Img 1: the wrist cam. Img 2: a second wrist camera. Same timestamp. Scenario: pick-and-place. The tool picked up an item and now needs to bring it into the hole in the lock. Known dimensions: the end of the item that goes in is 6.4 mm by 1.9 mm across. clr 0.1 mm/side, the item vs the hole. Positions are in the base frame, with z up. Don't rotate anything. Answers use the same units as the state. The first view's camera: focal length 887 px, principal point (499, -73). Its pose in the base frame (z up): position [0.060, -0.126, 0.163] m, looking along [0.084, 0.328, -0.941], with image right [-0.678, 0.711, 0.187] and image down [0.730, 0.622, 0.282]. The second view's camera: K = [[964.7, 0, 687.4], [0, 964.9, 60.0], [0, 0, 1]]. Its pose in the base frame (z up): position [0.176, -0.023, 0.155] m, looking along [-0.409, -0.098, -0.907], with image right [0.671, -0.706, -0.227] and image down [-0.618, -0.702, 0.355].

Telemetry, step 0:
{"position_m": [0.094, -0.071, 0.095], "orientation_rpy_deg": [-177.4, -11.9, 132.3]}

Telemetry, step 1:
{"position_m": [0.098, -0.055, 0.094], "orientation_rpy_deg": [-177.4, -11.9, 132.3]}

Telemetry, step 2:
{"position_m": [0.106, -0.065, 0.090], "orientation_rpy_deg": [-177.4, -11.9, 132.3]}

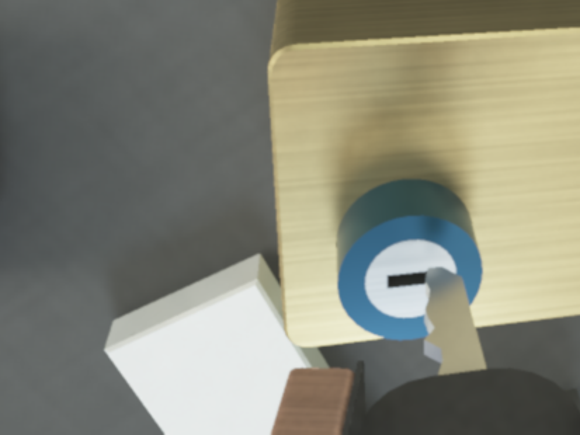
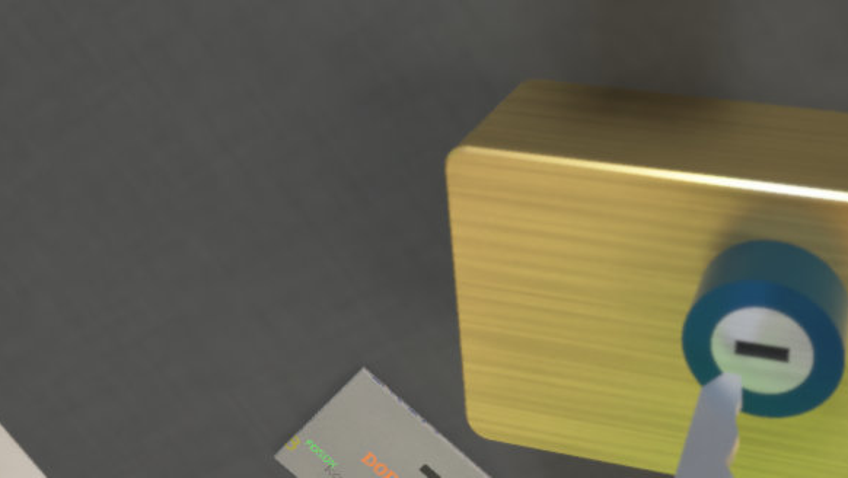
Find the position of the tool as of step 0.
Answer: [0.094, -0.071, 0.095]
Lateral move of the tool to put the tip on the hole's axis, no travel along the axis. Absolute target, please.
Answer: [0.110, -0.065, 0.090]
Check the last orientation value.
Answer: [-177.4, -11.9, 132.3]
